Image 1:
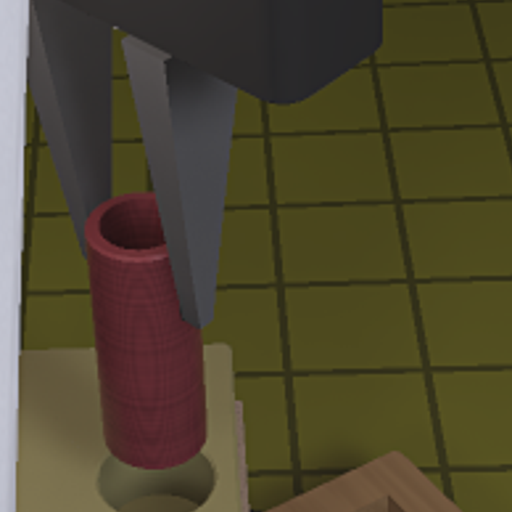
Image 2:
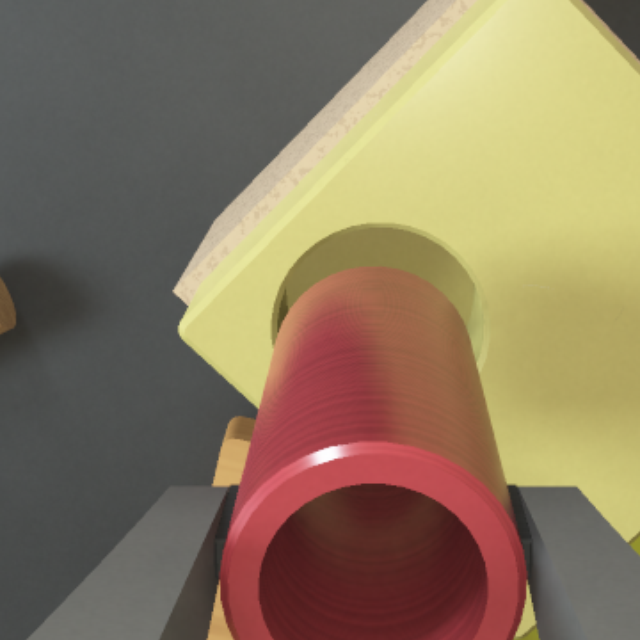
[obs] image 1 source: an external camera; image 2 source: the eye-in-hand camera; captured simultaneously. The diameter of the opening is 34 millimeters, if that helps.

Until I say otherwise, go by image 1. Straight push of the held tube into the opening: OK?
Yes. It's lined up and straight, so guide it straight in.
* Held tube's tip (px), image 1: [155, 431]
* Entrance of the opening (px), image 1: [155, 475]
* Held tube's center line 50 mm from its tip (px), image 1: [145, 296]
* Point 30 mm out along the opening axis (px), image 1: [149, 398]
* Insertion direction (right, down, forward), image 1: [0.10, 0.85, 0.52]
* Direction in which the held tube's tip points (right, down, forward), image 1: [0.10, 0.85, 0.52]
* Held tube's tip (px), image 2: [373, 363]
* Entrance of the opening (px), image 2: [380, 330]
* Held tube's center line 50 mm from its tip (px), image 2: [373, 490]
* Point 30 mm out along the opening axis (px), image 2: [381, 387]
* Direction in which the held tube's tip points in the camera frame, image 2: [0.00, -0.28, 0.96]
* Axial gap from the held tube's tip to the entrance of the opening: 18.0 mm
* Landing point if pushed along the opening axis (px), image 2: [373, 330]
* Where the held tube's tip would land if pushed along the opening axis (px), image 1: [158, 477]
